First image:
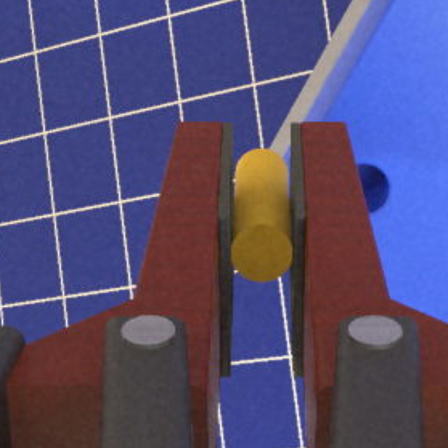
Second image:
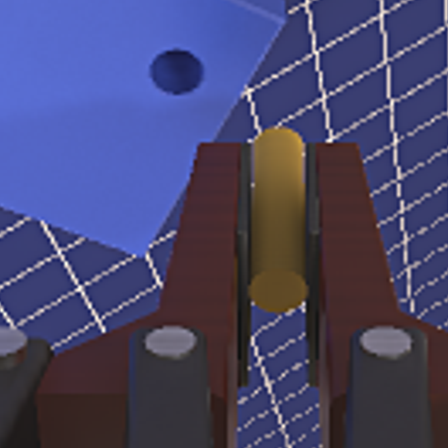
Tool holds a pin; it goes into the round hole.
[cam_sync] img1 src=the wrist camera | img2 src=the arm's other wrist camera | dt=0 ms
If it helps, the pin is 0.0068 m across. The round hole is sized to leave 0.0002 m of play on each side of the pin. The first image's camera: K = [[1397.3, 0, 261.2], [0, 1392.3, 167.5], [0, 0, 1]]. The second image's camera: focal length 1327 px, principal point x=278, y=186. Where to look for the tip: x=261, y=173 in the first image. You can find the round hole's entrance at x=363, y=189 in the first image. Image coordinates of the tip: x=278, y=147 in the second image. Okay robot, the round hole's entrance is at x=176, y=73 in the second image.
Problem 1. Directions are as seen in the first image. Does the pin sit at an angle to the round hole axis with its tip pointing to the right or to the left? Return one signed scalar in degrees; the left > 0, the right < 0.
3
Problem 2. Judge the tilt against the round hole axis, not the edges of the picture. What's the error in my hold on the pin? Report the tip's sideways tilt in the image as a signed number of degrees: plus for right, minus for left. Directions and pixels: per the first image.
-3°
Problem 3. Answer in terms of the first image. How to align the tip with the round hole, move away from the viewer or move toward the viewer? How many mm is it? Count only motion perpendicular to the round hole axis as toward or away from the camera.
away, 4.5 mm
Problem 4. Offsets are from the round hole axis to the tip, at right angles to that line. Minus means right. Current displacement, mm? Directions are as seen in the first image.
13.7 mm
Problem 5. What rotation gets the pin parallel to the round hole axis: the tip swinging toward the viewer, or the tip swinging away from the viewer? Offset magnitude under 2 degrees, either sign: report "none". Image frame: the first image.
none
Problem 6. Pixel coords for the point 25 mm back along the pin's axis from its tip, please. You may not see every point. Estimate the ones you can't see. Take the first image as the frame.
x=261, y=238
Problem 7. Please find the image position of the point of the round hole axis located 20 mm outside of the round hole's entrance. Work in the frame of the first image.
x=365, y=235
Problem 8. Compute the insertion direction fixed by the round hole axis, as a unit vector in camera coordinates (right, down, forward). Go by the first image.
[0.06, -0.27, 0.96]
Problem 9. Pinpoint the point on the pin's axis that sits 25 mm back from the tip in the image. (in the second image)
x=278, y=265
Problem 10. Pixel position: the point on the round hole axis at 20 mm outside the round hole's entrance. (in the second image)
x=176, y=157
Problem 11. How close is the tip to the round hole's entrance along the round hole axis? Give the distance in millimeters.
11.0 mm
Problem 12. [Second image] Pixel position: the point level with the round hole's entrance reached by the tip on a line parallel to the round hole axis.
x=273, y=102
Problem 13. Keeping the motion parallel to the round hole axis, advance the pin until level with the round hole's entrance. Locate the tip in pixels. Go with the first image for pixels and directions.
x=266, y=151
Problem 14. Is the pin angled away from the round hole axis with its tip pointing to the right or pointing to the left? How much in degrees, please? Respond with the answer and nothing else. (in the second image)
right, 3 degrees
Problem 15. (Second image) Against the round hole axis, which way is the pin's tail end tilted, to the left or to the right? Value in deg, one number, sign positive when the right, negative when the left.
-3
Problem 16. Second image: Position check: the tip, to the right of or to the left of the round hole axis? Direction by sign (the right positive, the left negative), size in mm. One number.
13.3
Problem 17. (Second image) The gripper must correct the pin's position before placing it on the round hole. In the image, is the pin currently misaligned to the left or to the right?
To the right
